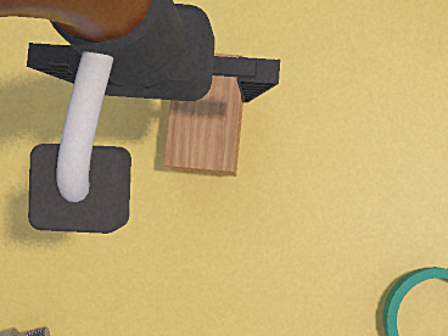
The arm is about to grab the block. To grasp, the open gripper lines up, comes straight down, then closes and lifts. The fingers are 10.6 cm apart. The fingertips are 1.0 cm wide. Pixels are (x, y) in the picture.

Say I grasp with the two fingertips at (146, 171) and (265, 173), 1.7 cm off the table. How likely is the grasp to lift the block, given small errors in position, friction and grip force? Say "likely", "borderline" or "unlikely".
borderline
